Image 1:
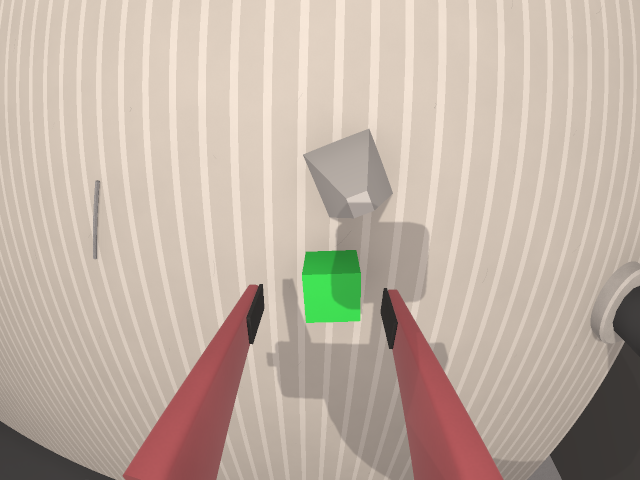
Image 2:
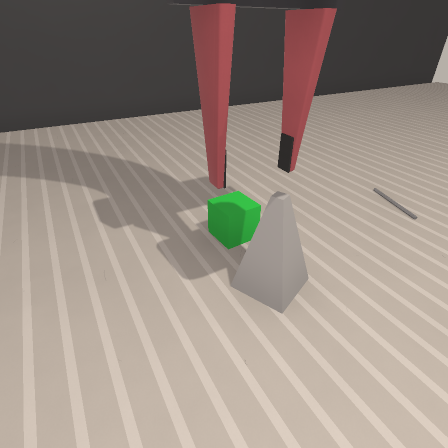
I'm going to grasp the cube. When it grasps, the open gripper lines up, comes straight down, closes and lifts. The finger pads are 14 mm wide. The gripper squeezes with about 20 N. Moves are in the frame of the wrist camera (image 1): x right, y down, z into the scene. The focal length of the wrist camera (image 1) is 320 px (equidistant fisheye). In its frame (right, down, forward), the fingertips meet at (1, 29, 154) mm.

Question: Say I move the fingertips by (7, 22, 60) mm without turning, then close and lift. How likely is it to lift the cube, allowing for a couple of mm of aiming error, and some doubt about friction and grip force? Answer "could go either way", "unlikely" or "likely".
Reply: could go either way

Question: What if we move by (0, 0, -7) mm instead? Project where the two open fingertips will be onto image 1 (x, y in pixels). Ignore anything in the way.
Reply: (261, 298) and (384, 303)

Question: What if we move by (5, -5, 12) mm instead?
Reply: (277, 283) and (387, 286)

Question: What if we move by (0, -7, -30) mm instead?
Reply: (250, 292) and (396, 297)

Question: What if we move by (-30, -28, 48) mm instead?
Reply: (231, 239) and (321, 242)

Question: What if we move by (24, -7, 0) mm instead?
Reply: (312, 283) and (427, 285)

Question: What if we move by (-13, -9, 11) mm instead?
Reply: (242, 275) and (352, 280)

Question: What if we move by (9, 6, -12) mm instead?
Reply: (278, 313) and (405, 316)
